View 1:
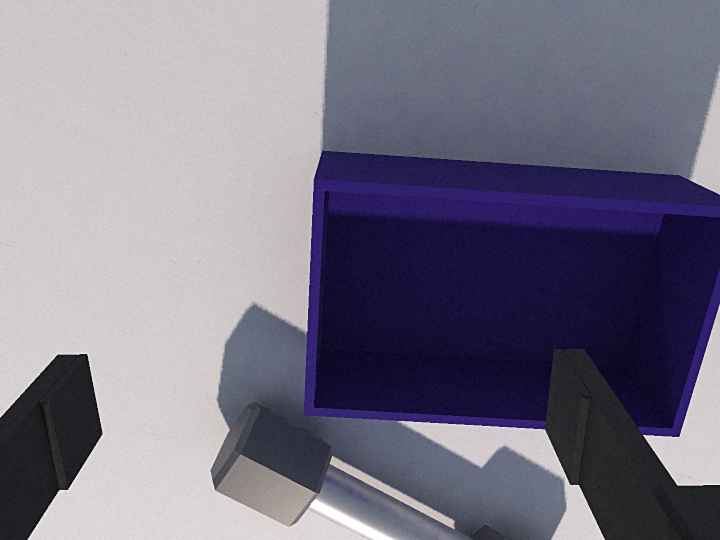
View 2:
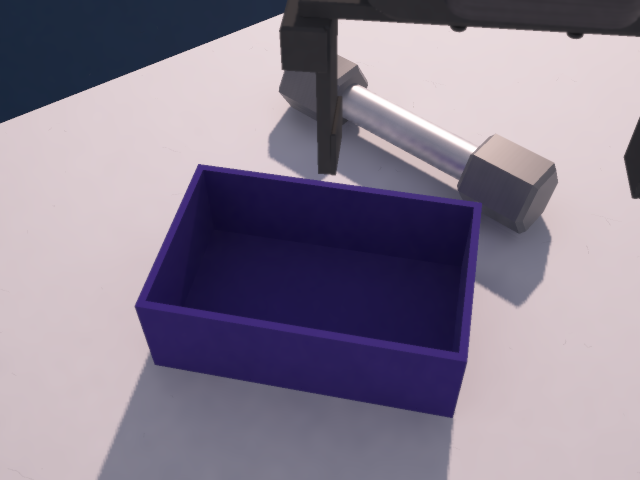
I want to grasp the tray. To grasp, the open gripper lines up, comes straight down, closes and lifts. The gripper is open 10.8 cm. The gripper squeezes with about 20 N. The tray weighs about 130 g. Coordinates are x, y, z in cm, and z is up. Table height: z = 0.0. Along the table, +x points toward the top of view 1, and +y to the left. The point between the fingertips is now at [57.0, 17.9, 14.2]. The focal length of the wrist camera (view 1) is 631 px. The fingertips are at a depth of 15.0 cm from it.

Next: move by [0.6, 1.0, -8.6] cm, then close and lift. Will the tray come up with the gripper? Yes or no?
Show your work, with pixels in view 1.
Open fingertips: [159, 250] and [457, 246]
Their height above the table: 5.7 cm
Way in: clear.
Between the pads: nothing. They close 0.4 cm short of it.
Answer: No

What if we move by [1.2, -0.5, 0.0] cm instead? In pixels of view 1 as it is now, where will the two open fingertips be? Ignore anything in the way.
[107, 350] and [573, 345]

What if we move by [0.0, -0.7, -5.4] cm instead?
[184, 301] and [523, 297]
